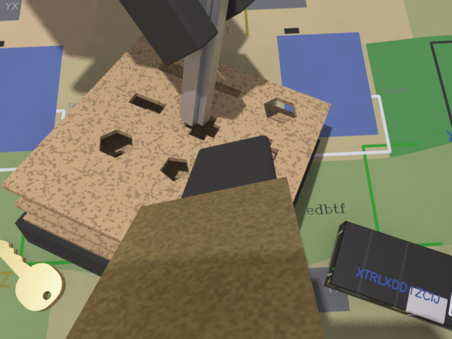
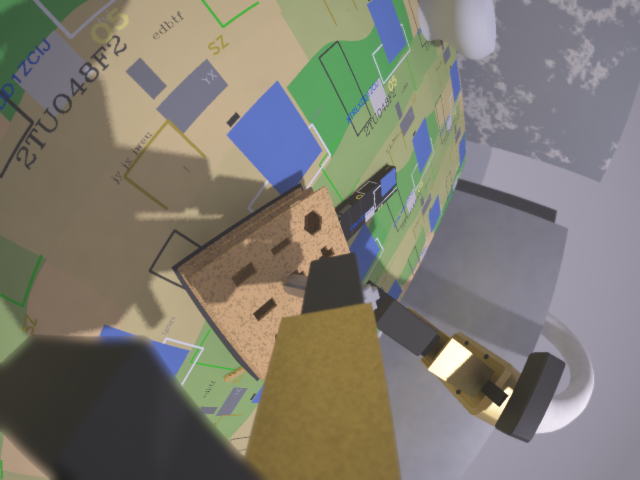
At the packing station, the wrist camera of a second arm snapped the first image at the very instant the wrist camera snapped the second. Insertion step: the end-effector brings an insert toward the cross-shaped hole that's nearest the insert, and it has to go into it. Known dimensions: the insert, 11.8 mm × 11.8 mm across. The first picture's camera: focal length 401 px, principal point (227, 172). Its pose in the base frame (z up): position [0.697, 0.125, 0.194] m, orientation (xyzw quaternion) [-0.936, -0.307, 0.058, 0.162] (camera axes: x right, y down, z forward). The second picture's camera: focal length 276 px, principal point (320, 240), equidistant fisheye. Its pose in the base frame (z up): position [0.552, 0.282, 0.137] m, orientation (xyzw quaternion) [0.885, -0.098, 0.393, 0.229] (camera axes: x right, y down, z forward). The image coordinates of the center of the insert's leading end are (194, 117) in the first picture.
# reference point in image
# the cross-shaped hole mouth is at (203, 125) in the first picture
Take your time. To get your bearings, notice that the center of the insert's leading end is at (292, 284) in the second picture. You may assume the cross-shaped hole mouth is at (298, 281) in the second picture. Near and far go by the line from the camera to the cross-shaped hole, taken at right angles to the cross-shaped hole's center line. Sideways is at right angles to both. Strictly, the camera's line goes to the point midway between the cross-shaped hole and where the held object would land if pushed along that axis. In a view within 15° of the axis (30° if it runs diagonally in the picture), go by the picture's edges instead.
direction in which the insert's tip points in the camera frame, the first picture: [-0.16, 0.67, 0.73]
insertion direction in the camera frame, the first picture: [-0.11, 0.57, 0.82]
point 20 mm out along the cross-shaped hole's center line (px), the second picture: (320, 288)
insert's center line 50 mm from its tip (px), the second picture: (351, 296)
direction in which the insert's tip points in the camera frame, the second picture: [-0.61, 0.02, 0.79]
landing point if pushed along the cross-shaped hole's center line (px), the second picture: (291, 284)
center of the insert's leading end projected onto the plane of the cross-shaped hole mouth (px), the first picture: (194, 119)
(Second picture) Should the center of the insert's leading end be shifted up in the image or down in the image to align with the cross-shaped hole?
up
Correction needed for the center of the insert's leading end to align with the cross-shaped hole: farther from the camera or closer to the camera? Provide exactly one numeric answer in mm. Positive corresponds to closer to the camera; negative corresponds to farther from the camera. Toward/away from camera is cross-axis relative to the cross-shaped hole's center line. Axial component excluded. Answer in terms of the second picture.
-4.1
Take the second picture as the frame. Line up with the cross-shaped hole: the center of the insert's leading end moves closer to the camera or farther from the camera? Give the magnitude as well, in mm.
farther, 4.1 mm
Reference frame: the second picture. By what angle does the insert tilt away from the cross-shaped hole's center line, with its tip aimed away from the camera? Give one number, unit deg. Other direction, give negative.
7
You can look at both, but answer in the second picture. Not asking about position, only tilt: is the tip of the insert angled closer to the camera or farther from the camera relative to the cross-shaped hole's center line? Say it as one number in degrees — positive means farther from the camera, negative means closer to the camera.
7
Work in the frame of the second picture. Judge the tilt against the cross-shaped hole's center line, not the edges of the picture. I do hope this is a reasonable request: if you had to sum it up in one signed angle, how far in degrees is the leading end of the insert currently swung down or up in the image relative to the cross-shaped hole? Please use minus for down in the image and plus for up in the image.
-5°
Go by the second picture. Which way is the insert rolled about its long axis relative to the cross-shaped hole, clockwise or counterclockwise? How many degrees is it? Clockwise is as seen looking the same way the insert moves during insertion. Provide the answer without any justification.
clockwise, 9 degrees
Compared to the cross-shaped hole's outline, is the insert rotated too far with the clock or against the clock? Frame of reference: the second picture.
with
